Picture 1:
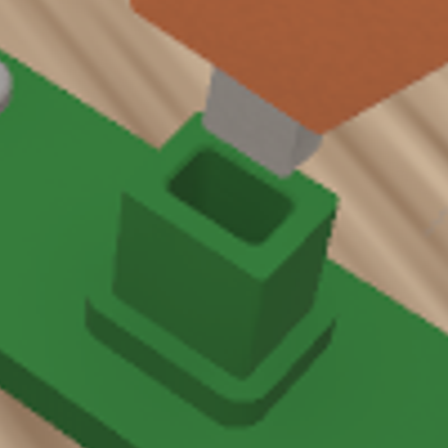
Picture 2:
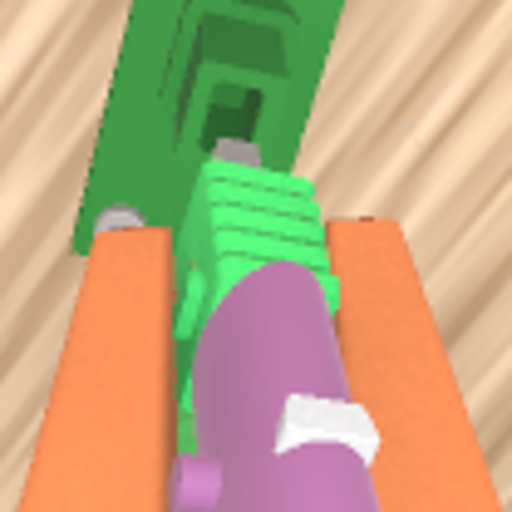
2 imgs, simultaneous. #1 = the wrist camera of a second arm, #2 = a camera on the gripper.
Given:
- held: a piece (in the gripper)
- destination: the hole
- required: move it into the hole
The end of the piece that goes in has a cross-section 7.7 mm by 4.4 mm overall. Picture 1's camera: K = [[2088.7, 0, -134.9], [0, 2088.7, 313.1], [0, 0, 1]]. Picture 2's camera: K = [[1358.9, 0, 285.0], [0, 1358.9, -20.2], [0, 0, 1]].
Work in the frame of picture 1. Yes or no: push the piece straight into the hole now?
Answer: No. Swing the piece's tail end 4 degrees to the near side, pivoting on its tip. Shift the piece 1 mm left and 1 mm to the far side. Then guide it straight in.

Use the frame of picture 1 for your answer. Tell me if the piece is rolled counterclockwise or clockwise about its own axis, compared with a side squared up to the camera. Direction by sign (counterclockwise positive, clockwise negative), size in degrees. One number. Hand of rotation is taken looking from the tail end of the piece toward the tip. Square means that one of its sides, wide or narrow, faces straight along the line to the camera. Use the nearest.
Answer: -27

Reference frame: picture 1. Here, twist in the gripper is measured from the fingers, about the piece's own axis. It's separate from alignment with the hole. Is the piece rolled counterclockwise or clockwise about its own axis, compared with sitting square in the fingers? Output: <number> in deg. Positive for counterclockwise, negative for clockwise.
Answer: -18

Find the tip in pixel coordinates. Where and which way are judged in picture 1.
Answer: (260,137)

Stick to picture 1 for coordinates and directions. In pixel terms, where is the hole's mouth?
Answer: (230,193)

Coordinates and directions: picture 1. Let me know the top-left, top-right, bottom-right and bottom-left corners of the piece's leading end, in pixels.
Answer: (198,125), (235,93), (321,148), (285,181)

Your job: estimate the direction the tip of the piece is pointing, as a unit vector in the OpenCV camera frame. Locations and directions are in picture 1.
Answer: [0.00, 0.60, 0.80]

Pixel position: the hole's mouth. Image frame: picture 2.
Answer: (230,122)

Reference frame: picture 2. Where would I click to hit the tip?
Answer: (228,170)

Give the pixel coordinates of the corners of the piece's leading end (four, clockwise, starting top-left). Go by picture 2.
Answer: (218,134), (258,143), (238,204), (198,196)

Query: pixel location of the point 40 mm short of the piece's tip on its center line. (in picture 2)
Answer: (271,422)

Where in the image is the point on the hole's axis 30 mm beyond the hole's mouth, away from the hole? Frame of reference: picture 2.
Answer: (236,273)

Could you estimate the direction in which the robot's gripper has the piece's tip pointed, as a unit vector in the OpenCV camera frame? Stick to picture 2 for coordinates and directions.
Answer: [-0.12, -0.37, 0.92]

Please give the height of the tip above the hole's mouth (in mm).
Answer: 8 mm

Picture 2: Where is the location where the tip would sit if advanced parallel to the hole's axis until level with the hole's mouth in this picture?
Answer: (227,134)

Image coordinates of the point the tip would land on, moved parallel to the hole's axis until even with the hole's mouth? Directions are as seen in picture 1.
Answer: (247,204)

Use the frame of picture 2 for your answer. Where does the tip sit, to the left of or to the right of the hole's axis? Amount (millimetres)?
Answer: 0 mm
